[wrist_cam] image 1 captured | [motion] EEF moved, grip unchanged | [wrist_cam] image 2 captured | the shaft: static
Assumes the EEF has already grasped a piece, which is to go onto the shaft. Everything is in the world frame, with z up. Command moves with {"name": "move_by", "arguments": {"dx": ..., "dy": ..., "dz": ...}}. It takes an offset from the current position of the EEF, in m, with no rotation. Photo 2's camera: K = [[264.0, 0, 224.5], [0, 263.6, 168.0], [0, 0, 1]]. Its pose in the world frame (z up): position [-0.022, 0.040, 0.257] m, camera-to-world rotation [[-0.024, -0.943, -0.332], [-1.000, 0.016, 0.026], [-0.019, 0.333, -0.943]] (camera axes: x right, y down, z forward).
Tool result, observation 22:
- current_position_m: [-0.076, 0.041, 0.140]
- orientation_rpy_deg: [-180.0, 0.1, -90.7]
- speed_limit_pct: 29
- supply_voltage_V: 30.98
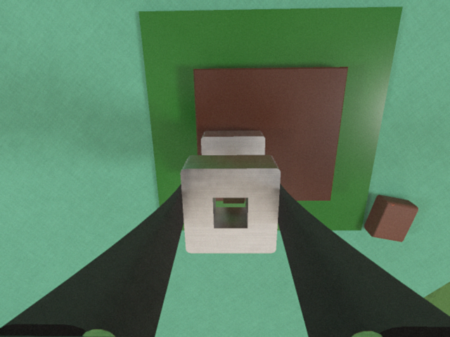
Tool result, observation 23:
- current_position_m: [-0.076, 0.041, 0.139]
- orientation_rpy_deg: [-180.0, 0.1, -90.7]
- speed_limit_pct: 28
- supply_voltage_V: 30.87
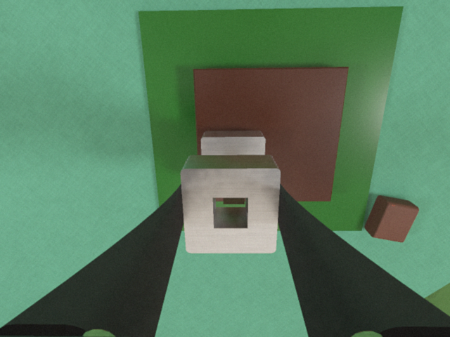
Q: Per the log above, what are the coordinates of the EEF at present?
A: [-0.076, 0.041, 0.139]

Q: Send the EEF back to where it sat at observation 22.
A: {"name": "move_by", "arguments": {"dx": 0.000, "dy": 0.000, "dz": 0.001}}

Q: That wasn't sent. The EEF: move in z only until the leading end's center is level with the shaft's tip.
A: {"name": "move_by", "arguments": {"dx": 0.000, "dy": 0.000, "dz": -0.001}}

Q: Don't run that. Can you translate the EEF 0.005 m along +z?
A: {"name": "move_by", "arguments": {"dx": 0.000, "dy": 0.000, "dz": 0.005}}
